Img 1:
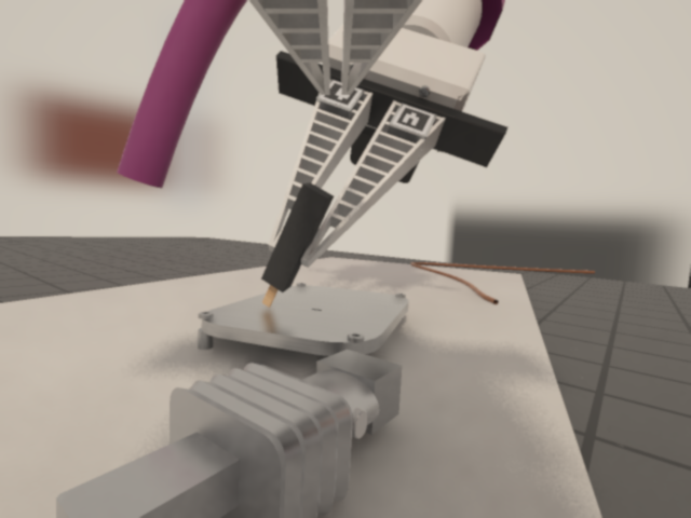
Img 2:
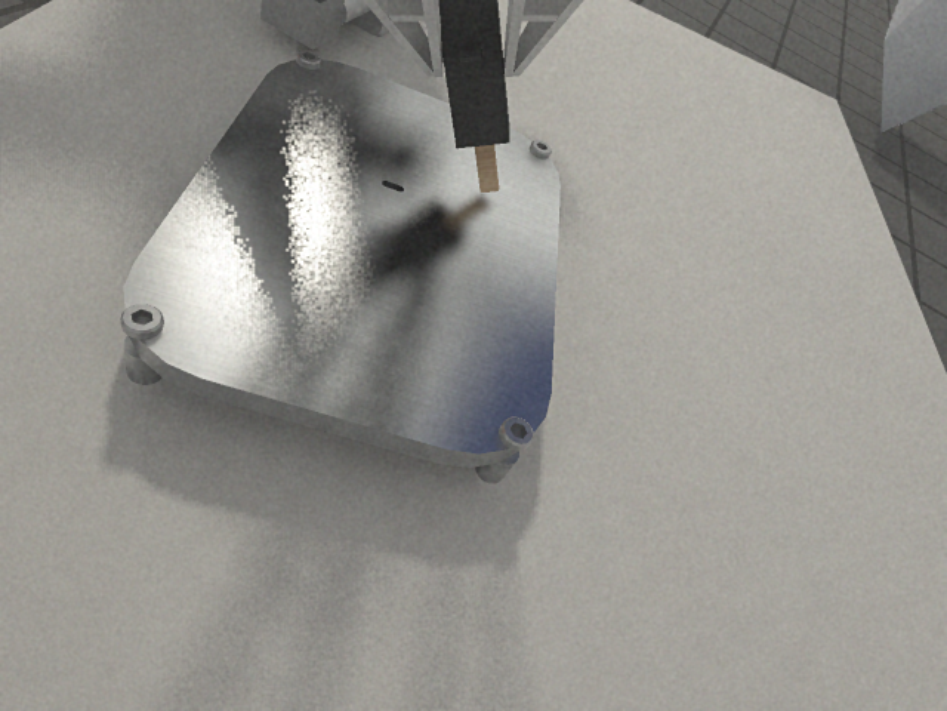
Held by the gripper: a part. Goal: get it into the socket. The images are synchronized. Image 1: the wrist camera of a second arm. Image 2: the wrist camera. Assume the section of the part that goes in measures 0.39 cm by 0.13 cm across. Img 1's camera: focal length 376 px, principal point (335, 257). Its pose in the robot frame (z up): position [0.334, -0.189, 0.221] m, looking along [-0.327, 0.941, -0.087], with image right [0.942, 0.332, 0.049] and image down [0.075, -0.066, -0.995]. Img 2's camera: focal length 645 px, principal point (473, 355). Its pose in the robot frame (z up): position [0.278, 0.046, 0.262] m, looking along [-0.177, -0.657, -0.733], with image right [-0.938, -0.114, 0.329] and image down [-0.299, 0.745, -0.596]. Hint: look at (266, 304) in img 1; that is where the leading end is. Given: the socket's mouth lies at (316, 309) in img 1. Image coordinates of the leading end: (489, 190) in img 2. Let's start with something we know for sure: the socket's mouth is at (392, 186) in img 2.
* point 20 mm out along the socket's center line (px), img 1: (318, 258)
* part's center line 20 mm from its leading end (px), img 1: (285, 262)
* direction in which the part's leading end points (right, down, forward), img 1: [-0.43, 0.83, 0.37]
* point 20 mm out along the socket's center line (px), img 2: (421, 89)
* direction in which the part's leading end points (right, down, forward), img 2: [0.13, 0.77, 0.62]
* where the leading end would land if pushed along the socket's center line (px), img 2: (487, 195)
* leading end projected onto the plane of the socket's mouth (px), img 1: (266, 307)

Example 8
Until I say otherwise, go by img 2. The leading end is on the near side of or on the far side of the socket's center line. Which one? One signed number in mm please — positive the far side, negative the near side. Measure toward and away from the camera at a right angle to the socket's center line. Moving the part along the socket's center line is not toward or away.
+9

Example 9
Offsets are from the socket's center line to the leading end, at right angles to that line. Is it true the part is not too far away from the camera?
No

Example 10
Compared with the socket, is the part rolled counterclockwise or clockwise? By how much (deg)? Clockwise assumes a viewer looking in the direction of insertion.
Hard to tell from this view: somewhere between 21.0° clockwise and 7.0° counterclockwise. I'd look again from closer, or from another side.

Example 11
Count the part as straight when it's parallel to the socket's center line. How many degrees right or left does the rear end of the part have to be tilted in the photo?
28.0° right.

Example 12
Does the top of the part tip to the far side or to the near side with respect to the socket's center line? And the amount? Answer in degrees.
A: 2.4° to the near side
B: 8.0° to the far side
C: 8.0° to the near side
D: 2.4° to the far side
B

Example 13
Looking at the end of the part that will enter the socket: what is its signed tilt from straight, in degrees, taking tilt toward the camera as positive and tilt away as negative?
8.0°

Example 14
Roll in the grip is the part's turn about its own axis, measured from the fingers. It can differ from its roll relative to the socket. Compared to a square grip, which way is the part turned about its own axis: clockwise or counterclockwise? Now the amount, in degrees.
Hard to tell from this view: somewhere between 15.0° clockwise and 13.0° counterclockwise. I'd look again from closer, or from another side.
